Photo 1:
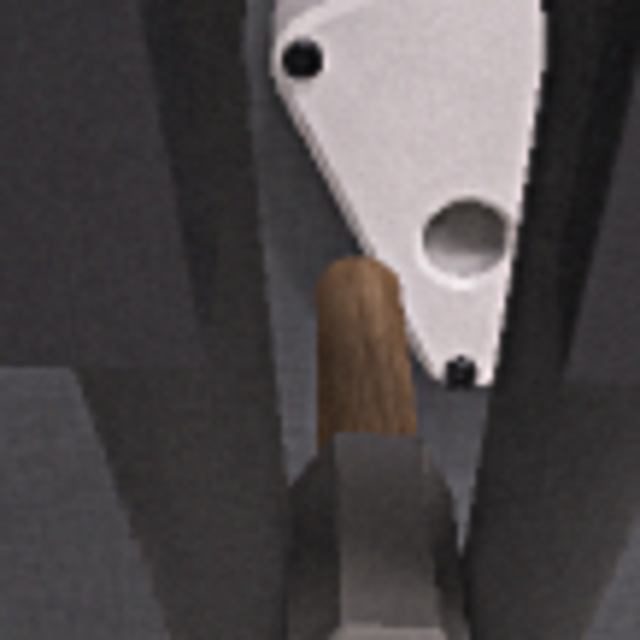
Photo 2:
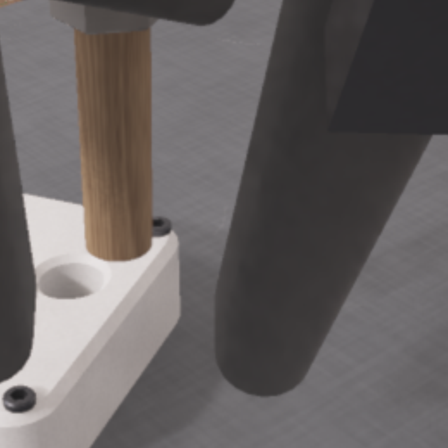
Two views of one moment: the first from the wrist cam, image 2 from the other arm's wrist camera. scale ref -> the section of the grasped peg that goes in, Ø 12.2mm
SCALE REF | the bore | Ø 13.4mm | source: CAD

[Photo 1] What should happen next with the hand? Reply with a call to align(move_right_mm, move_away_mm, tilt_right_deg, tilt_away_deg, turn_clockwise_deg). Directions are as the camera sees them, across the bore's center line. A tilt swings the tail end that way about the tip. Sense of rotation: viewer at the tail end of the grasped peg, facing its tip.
align(16.8, 3.6, 1, -2, 0)
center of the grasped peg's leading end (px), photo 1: [358, 293]
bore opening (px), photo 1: [466, 244]
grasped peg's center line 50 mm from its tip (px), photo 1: [374, 533]
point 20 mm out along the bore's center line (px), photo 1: [482, 312]
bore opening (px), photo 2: [70, 275]
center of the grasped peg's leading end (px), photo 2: [118, 243]
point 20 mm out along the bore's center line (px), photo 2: [61, 187]
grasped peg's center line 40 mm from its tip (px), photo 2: [112, 26]
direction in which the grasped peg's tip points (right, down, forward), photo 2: [0.05, 0.78, 0.63]
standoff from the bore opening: 16 mm
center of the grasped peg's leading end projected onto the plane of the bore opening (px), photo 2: [123, 313]
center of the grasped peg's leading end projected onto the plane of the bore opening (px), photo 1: [353, 240]
